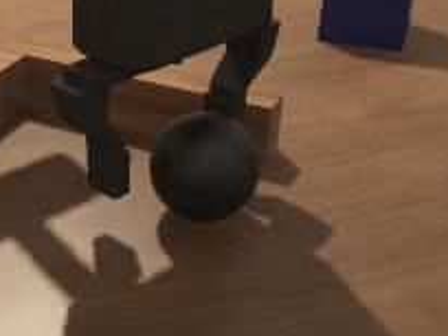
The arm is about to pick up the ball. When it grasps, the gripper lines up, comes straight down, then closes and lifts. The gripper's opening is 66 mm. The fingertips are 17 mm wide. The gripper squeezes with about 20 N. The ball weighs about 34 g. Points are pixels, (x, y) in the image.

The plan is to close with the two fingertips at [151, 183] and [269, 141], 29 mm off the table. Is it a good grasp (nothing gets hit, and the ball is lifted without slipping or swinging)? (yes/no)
yes
